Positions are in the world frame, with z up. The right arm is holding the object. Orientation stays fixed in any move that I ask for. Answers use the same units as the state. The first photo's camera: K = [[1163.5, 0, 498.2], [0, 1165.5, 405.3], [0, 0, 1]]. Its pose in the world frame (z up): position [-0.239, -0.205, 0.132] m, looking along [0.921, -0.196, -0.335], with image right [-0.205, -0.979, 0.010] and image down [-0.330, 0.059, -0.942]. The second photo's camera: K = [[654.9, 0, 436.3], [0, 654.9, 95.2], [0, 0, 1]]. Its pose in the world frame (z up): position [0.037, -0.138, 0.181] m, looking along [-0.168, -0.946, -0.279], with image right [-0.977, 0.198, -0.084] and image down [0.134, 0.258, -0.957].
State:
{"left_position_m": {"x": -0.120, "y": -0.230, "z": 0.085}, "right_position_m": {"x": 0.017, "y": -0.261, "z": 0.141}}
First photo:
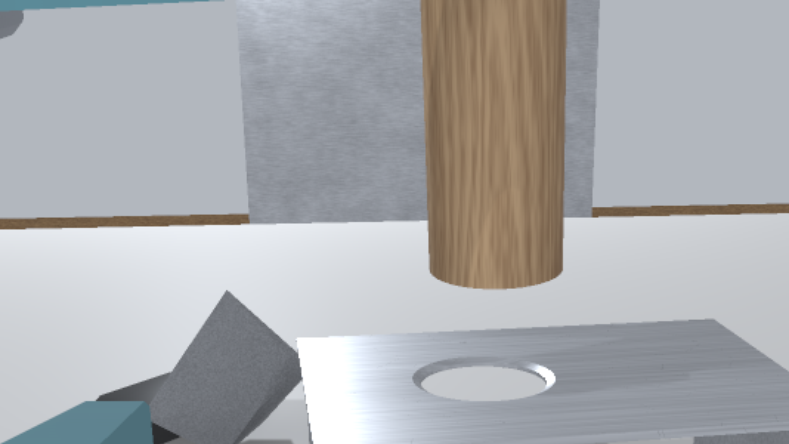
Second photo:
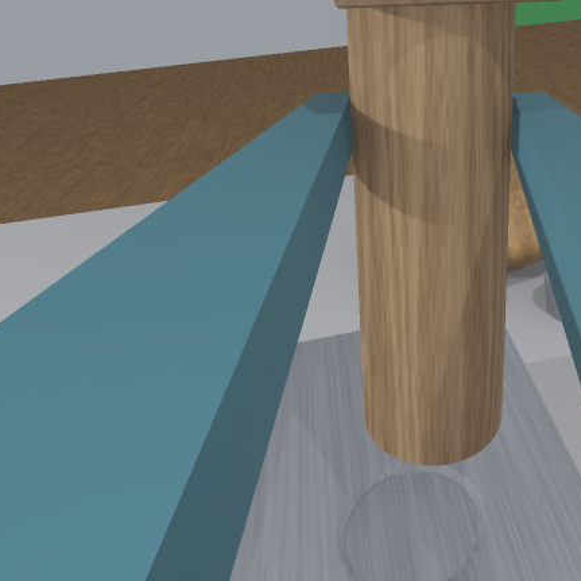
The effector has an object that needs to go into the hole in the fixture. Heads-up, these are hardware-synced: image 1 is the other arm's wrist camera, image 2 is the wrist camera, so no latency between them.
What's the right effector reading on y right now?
-0.261

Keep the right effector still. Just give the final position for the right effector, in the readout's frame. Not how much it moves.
{"x": 0.017, "y": -0.261, "z": 0.141}

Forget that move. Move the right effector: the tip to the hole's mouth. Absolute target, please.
{"x": 0.025, "y": -0.260, "z": 0.111}
